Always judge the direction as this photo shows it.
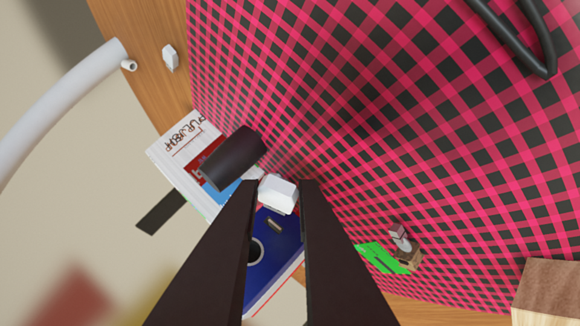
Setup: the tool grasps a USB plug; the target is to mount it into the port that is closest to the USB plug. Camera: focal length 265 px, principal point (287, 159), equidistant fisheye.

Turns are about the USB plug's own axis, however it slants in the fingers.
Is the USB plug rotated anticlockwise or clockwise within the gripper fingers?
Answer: clockwise
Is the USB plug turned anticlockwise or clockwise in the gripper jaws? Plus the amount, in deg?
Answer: clockwise, 24°
